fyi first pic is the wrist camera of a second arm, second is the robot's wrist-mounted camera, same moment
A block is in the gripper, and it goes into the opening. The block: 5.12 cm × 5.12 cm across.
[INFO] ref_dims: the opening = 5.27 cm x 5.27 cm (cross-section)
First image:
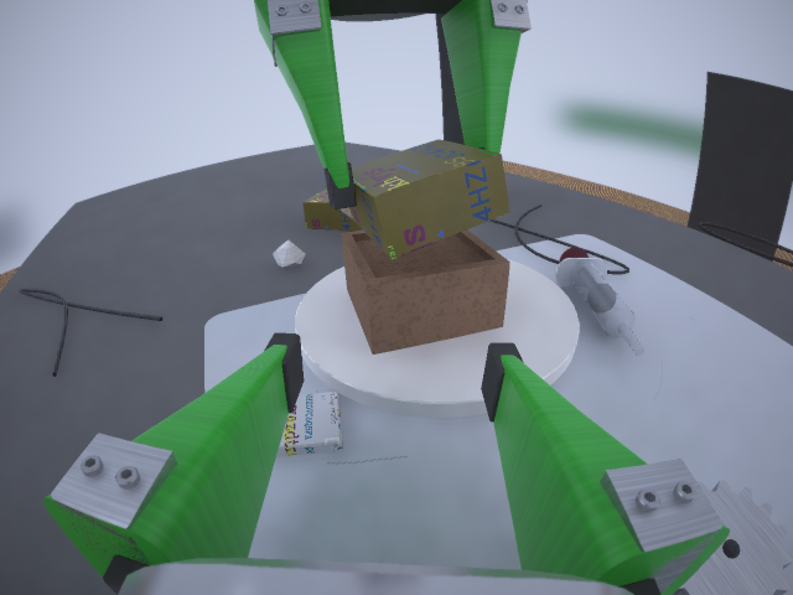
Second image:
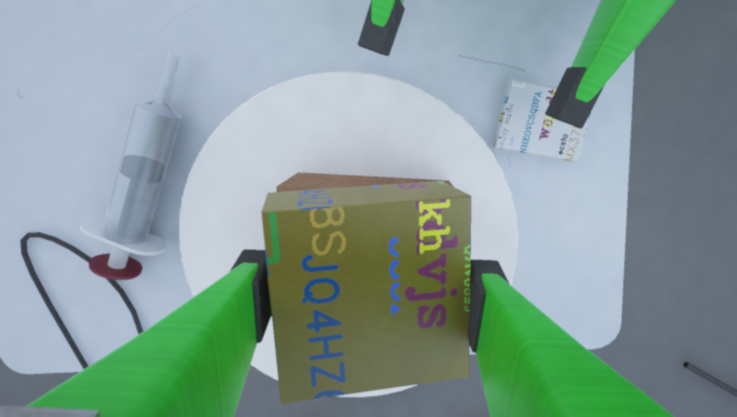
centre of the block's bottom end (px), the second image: (361, 268)
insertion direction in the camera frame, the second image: [0.05, -0.23, 0.97]
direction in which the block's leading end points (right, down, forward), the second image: [-0.17, -0.22, 0.96]
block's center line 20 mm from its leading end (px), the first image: (414, 172)
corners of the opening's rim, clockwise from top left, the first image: (351, 234), (447, 222), (495, 259), (375, 278)
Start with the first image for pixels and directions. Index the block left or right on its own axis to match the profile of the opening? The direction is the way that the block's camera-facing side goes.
left
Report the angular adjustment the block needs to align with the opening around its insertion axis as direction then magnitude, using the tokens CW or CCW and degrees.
CW 5.0
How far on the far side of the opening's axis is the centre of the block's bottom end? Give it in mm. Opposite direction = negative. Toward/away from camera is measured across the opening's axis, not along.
-9.5
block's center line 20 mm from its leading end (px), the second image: (371, 295)
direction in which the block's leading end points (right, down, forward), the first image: [0.24, 0.81, 0.54]
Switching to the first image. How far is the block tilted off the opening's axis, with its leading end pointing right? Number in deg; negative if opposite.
+11.6
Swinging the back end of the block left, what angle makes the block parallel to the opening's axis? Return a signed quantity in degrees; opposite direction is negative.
-11.6
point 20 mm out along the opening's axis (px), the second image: (359, 302)
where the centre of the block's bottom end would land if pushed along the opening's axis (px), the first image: (425, 253)
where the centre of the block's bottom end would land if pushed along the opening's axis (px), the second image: (364, 250)
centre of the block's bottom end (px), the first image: (425, 216)
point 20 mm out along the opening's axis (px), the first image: (417, 203)
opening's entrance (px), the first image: (417, 245)
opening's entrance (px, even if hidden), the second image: (364, 278)
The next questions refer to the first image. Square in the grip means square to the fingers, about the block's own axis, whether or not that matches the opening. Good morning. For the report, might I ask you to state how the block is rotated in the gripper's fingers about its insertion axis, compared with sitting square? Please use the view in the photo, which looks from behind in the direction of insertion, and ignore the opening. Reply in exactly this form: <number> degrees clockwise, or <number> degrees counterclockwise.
4.8 degrees counterclockwise
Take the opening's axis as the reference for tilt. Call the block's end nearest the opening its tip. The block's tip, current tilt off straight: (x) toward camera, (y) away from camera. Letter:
y
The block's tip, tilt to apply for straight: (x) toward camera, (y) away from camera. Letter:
x
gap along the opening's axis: 17.1 mm
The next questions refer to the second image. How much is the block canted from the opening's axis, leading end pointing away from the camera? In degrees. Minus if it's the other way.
+2.7
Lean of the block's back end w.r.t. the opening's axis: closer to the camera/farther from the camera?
closer
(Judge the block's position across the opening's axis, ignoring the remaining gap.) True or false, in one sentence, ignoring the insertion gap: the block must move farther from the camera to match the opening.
True, it must move farther from the camera.
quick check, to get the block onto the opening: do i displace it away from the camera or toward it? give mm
away from the camera, 10.0 mm
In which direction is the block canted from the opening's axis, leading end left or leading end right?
left
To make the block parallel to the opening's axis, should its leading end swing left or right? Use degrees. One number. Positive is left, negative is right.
-12.3
